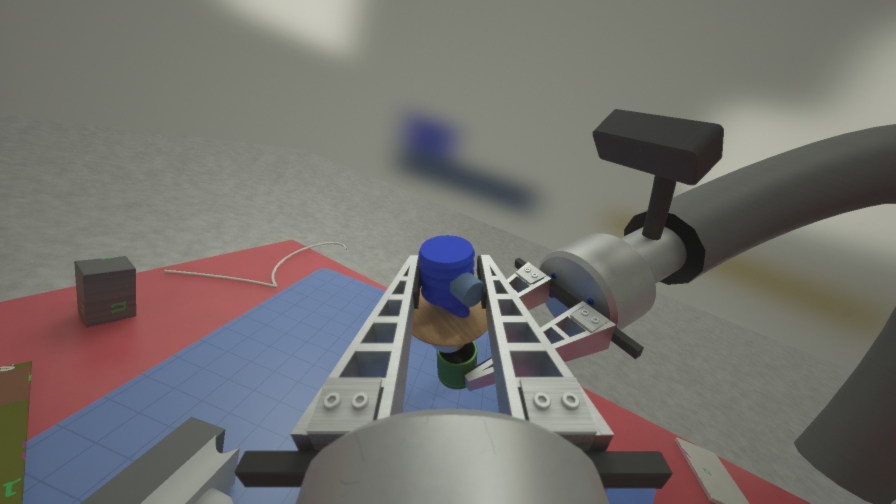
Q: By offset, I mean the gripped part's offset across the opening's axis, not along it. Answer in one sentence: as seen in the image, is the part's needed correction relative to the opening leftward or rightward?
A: Its needed correction is rightward.

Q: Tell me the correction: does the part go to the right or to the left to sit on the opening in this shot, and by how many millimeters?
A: To the right, 5.6 millimeters

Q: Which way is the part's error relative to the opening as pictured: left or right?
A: Left
